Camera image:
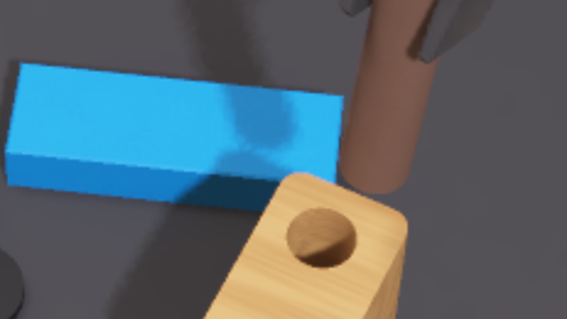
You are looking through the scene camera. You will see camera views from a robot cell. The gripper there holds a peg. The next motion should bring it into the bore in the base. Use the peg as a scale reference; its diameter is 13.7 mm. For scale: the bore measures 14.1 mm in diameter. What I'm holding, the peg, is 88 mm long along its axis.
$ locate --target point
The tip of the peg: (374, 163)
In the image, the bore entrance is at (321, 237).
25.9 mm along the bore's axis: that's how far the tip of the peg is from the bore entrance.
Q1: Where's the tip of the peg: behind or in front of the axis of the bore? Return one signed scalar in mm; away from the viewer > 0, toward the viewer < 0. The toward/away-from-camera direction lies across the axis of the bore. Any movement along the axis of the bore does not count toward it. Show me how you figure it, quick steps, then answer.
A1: Tip at (374, 163), bore at (321, 237)
Gap along the axis ≈ 25.9 mm
Pushed straight in, it lands at (365, 234)
Its miss has a component of 8.1 px away from the viewer
Scale that way ≈ 4.32 px/mm
Offset = 8.1 / 4.32 = 1.9 mm
=> 1.9
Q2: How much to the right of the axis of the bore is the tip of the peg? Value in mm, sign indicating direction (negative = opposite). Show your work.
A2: Tip at (374, 163), bore at (321, 237)
Gap along the axis ≈ 25.9 mm
Pushed straight in, it lands at (365, 234)
Its miss has a component of 43.2 px to the right
Scale that way ≈ 5.08 px/mm
Offset = 43.2 / 5.08 = 8.5 mm
=> 8.5
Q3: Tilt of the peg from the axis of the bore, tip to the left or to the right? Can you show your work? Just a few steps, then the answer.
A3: Tip at (374, 163)
50 mm back along its center line: (409, 13)
If it were straight, that would be at (393, 9)
The difference has a component of 16.6 px to the right
At about 5.7 px/mm, that's 16.6 / 5.7 = 2.9 mm
Its rear end leans asin(2.9 / 50) = 3° that way, so its tip points to the left
=> left
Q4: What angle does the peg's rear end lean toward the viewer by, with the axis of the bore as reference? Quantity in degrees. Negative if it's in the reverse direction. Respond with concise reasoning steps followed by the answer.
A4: Tip at (374, 163)
50 mm back along its center line: (409, 13)
If it were straight, that would be at (393, 9)
The difference has a component of 1.5 px toward the viewer
At about 4.57 px/mm, that's 1.5 / 4.57 = 0.3 mm
Its rear end leans asin(0.3 / 50) = 0° that way
=> 0
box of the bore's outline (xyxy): [286, 207, 357, 268]
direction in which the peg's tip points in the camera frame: [-0.04, 0.58, 0.81]
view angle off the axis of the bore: 32°
